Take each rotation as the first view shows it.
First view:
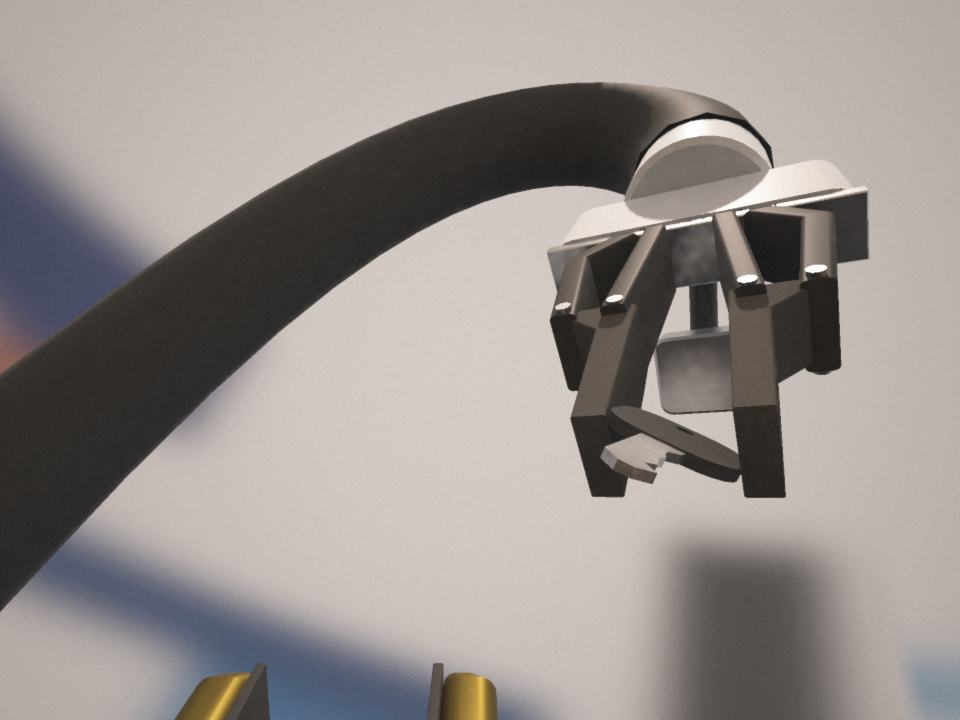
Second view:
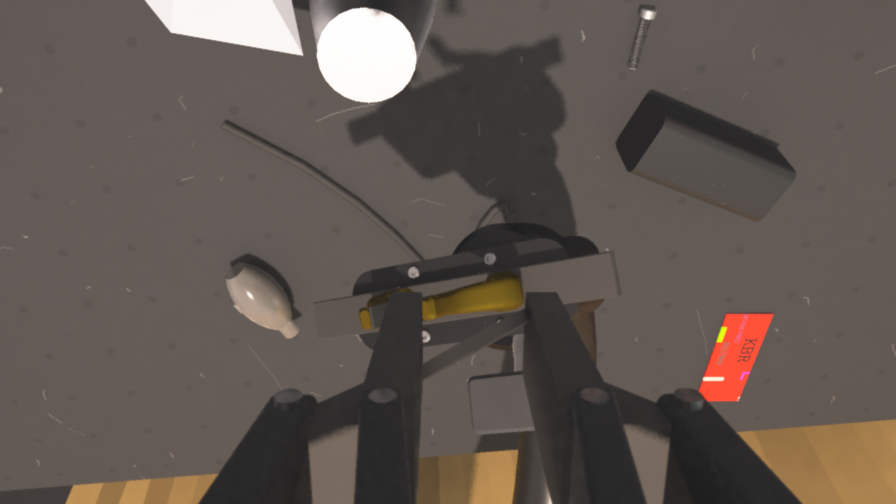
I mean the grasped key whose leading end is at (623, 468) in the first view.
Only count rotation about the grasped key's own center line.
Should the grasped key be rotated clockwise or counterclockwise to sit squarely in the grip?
counterclockwise

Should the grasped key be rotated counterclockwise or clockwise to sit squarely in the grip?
counterclockwise
